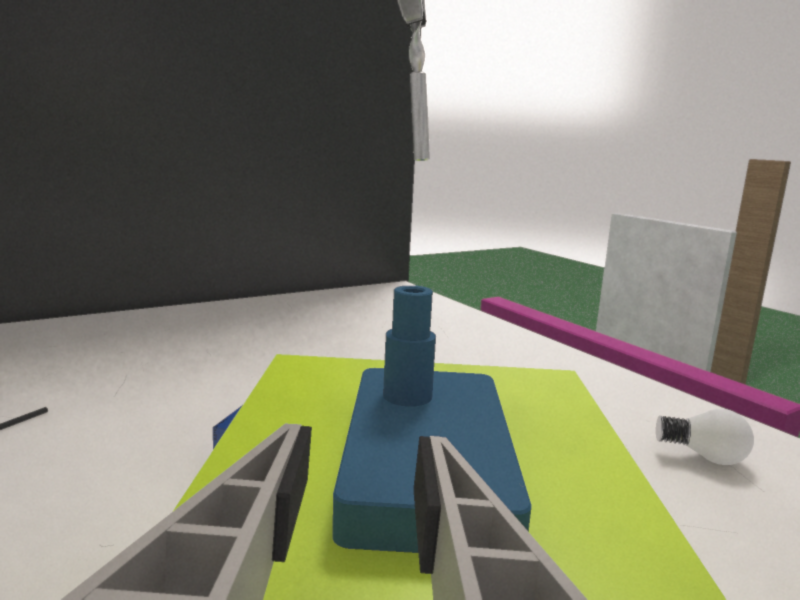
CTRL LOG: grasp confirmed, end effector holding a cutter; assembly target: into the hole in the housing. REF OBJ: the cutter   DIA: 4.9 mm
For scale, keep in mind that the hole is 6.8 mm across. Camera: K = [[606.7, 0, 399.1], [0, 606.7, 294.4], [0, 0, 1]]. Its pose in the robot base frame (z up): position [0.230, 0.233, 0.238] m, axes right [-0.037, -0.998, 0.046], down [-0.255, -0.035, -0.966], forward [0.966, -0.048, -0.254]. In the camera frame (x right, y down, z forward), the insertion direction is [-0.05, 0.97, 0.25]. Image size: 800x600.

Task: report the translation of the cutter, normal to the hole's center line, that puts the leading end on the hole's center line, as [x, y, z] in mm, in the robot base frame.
[0.6, 0.5, 0.0]
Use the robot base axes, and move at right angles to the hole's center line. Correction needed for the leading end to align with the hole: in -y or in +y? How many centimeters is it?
+y, 0.05 cm
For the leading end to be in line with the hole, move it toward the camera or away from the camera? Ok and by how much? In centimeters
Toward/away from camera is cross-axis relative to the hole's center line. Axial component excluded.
away, 0.06 cm
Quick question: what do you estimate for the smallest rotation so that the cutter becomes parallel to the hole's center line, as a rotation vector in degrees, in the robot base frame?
[6, -4, 0]
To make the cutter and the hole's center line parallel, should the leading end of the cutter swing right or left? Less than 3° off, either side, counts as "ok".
left
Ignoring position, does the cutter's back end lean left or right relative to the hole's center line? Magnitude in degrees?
left, 6°
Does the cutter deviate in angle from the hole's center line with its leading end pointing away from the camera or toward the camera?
toward
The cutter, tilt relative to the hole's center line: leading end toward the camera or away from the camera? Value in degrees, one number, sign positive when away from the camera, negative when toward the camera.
-3
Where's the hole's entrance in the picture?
(413,289)
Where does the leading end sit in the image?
(422,160)
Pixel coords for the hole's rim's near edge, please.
(413,292)
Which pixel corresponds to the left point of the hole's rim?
(402,289)
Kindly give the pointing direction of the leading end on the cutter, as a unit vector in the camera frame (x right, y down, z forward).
[0.06, 0.98, 0.19]
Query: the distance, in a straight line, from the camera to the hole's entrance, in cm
19.7 cm
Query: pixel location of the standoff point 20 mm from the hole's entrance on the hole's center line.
(416,228)
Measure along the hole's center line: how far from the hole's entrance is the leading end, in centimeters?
4.10 cm
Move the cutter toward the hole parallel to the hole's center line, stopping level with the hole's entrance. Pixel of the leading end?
(415,290)
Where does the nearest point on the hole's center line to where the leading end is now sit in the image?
(420,160)
